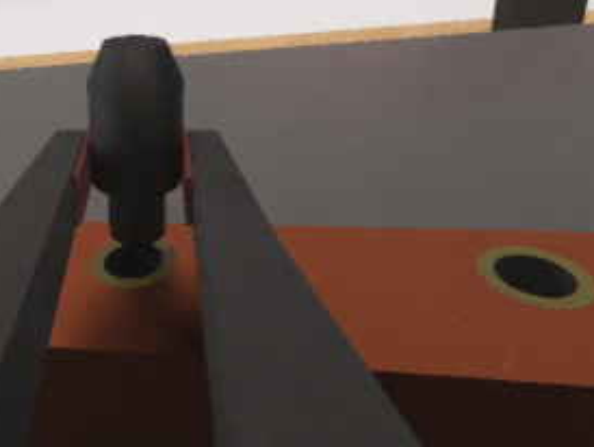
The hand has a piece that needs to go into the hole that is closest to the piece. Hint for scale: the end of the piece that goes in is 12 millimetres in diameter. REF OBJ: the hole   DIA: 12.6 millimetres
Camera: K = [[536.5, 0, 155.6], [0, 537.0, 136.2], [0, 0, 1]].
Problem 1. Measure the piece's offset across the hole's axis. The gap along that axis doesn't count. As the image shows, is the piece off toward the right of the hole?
Yes
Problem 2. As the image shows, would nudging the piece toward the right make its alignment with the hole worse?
Yes
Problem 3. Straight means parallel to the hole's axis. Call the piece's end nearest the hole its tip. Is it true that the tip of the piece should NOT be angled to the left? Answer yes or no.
yes
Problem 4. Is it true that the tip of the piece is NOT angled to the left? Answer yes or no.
no
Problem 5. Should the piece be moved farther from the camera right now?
No
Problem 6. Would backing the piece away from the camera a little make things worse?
Yes
